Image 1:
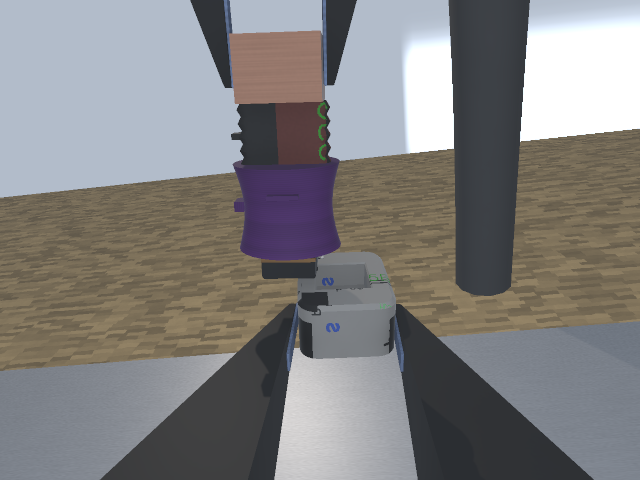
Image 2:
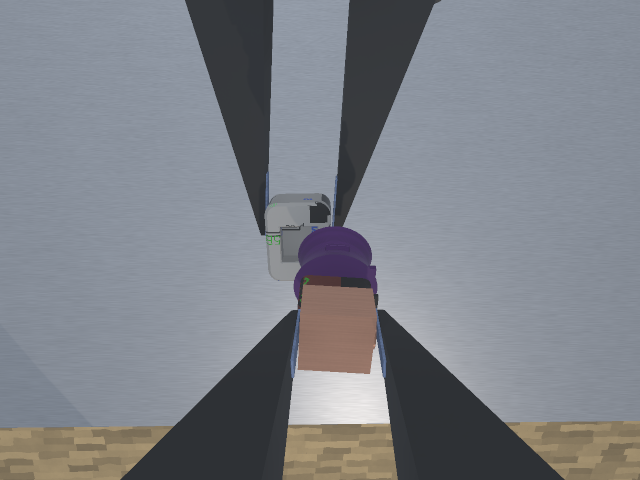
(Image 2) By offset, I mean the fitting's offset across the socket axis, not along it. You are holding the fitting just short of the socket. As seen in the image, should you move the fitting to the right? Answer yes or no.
No
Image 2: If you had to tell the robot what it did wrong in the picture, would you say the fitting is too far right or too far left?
I'd say it's too far right.
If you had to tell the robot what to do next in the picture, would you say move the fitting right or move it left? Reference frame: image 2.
I'd say move it left.
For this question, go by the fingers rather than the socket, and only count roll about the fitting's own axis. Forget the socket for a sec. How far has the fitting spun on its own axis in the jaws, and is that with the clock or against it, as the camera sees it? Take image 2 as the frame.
5 degrees with the clock
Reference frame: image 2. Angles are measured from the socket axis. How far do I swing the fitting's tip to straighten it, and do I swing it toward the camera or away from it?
5°, away from the camera
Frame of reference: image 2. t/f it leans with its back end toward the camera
false
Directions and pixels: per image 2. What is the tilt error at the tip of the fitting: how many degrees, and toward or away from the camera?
5° toward the camera
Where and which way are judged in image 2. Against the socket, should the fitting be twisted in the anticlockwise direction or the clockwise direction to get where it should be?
anticlockwise
